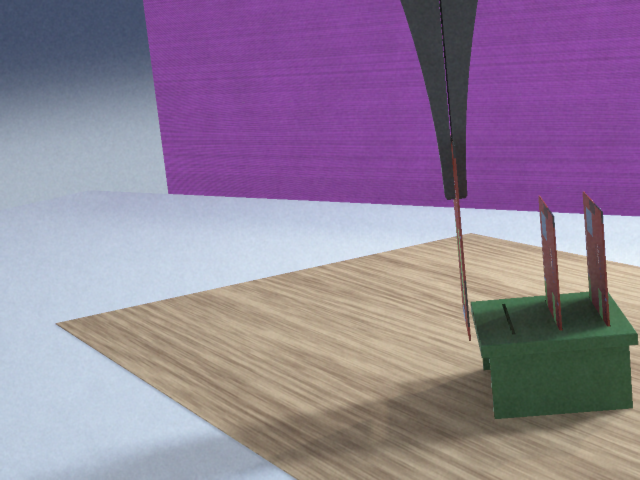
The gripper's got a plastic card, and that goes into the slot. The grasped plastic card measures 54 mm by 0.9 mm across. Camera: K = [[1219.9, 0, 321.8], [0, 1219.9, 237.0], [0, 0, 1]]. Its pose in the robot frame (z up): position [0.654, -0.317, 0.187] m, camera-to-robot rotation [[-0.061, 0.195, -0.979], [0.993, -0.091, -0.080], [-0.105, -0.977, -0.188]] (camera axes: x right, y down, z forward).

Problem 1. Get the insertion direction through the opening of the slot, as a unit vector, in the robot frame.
[0.00, 0.00, -1.00]

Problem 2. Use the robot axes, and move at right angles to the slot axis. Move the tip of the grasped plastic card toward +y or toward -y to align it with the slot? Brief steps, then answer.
Move to the right ≈ 19.2 mm, along [0.05, 1.00, 0.00]
Move away from the viewer ≈ 10.2 mm, along [-1.00, 0.05, 0.00]
y: 19.2 × 1.0 + 10.2 × 0.05 = 19.7 mm
So: +y

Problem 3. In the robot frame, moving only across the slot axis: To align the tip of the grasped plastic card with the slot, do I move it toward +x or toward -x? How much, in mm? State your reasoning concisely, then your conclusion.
Move to the right ≈ 19.2 mm, along [0.05, 1.00, 0.00]
Move away from the viewer ≈ 10.2 mm, along [-1.00, 0.05, 0.00]
x: 19.2 × 0.05 + 10.2 × -1.0 = -9.2 mm
So: -x, 9.2 mm

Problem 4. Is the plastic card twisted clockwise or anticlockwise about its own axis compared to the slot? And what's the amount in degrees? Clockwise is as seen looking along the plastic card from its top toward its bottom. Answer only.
0°

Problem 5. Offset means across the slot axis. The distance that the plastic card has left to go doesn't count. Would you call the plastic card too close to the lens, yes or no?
Yes

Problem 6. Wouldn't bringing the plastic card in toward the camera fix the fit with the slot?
No
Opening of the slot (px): (508, 318)
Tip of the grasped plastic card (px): (466, 324)
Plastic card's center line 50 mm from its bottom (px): (457, 217)
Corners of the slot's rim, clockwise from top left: (501, 304), (505, 304), (515, 334), (511, 334)
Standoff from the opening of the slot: 1.3 mm
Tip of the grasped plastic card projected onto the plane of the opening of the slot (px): (467, 327)
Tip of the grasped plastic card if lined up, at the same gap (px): (508, 315)
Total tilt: 0°
